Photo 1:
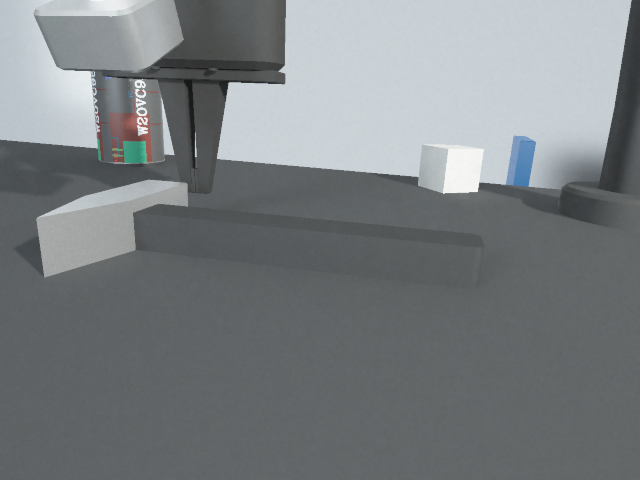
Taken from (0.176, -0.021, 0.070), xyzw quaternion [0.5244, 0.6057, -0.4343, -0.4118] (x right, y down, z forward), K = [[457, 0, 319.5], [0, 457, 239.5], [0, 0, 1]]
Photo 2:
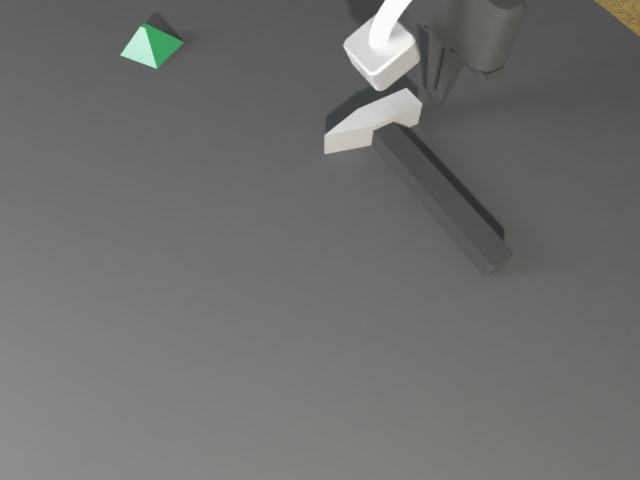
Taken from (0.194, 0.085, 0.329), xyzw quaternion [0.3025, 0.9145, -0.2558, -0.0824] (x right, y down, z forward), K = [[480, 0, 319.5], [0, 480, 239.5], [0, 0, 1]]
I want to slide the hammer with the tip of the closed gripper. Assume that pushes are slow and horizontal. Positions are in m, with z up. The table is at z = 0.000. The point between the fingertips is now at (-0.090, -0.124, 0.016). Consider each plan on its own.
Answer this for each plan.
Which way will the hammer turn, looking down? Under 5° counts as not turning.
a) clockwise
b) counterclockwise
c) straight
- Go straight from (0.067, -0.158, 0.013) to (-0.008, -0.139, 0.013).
c
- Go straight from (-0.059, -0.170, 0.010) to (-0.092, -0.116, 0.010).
a
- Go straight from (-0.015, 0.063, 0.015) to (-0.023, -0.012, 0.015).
c
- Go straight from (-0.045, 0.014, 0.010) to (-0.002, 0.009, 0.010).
a
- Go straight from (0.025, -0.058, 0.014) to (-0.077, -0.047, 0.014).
b
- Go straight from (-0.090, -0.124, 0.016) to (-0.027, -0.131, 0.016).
c
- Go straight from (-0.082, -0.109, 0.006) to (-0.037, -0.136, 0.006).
b
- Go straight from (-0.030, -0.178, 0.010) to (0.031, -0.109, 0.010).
b
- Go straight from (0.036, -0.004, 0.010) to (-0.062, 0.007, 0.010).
b
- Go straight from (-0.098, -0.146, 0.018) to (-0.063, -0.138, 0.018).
c
